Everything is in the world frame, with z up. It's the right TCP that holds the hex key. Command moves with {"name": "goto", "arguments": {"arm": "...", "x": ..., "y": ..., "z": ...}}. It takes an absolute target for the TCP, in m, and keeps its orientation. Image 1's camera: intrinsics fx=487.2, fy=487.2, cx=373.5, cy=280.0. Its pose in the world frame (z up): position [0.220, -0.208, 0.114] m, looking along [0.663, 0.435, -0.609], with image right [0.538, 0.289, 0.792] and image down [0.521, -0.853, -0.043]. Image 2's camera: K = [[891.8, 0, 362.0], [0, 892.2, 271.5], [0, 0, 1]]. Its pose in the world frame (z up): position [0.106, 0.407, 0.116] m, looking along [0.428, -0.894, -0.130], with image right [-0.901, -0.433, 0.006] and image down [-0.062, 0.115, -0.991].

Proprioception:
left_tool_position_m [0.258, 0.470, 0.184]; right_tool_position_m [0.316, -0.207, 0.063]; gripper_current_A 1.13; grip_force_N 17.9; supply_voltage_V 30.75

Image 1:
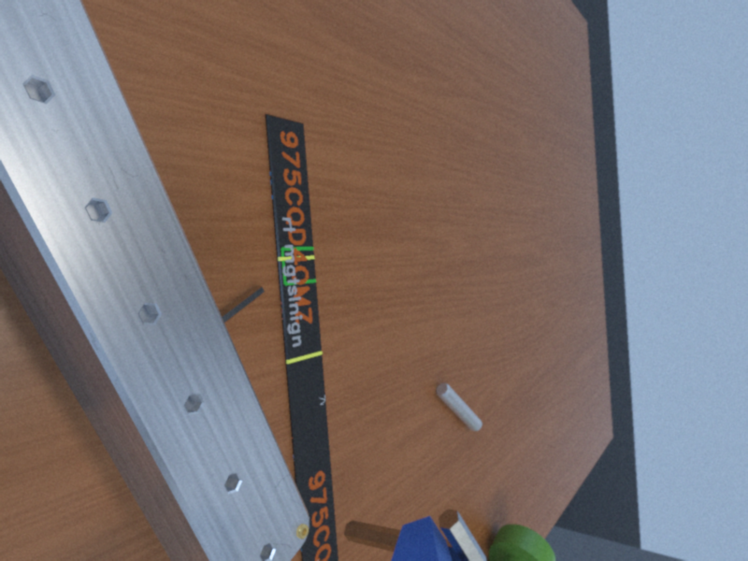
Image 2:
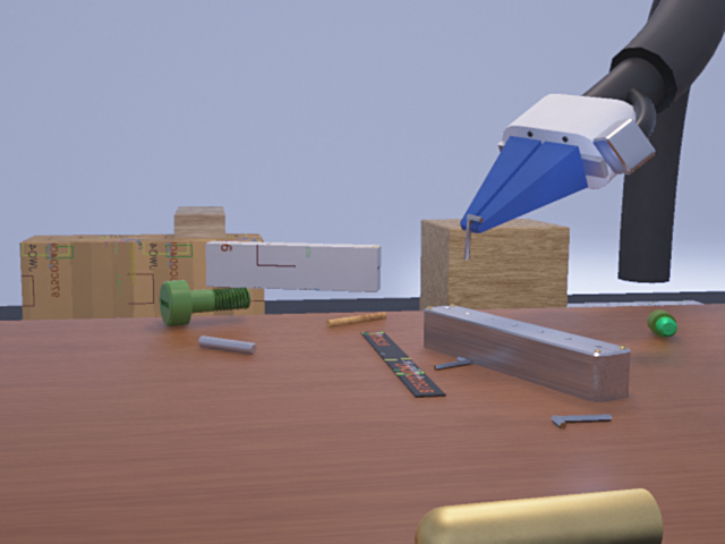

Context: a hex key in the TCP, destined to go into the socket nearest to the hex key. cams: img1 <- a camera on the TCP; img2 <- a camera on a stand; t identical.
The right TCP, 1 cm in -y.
{"name": "goto", "arguments": {"arm": "right", "x": 0.316, "y": -0.217, "z": 0.063}}
